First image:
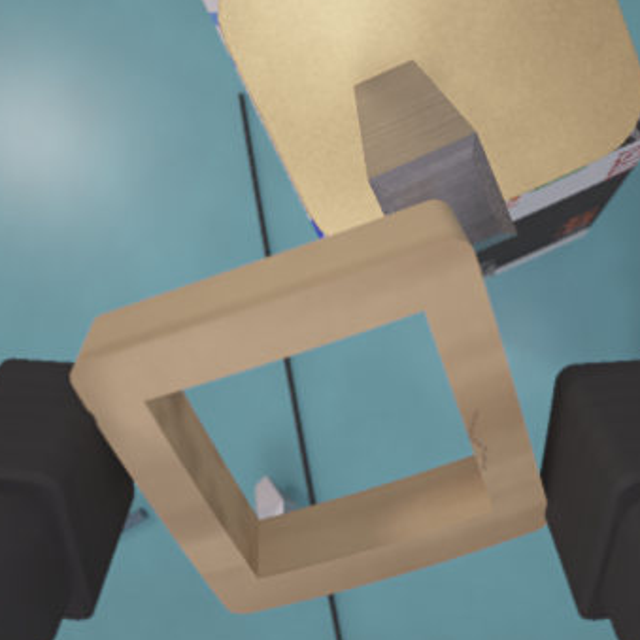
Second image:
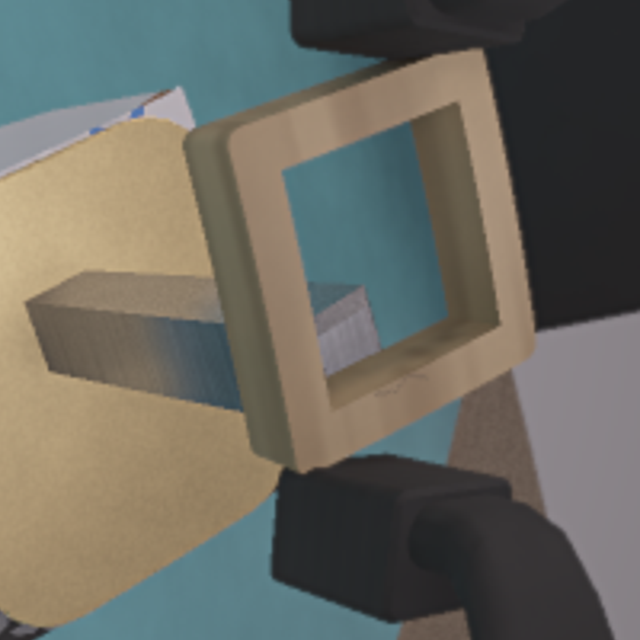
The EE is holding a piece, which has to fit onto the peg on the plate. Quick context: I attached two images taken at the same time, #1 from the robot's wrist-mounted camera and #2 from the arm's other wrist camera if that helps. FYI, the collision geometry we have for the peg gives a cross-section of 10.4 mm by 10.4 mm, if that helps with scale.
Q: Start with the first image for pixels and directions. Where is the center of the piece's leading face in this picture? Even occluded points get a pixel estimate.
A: x=326, y=407
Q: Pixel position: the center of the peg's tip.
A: x=446, y=212
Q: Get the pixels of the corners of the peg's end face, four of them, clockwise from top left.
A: x=390, y=192, x=470, y=157, x=501, y=232, x=423, y=266
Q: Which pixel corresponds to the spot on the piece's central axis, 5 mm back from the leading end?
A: x=329, y=447
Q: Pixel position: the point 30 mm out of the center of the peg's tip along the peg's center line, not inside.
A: x=527, y=398
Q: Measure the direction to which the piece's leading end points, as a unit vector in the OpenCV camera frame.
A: [-0.06, -0.34, 0.94]
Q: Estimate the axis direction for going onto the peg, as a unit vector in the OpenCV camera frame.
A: [0.00, -0.27, 0.96]
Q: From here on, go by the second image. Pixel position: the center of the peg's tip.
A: x=352, y=357
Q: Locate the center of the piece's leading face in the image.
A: x=348, y=247
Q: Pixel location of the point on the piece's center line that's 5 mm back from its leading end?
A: x=385, y=251
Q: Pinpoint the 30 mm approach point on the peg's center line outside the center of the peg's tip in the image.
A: x=593, y=386
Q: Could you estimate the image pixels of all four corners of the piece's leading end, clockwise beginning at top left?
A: x=176, y=133, x=426, y=44, x=485, y=343, x=251, y=461
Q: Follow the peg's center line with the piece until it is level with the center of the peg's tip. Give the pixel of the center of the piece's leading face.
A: x=262, y=245
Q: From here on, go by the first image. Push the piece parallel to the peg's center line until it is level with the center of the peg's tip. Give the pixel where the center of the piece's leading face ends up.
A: x=327, y=336
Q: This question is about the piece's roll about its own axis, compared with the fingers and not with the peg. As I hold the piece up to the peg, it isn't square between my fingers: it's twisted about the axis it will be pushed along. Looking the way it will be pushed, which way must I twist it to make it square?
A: Clockwise
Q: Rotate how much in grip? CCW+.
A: -20°
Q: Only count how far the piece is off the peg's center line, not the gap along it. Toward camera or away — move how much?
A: 10.1 mm toward the camera.
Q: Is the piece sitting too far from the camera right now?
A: Yes
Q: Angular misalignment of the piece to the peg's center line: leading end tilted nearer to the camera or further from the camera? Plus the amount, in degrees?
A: 4 degrees nearer
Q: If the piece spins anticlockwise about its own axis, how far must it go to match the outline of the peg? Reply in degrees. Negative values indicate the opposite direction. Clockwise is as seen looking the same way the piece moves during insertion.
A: 5
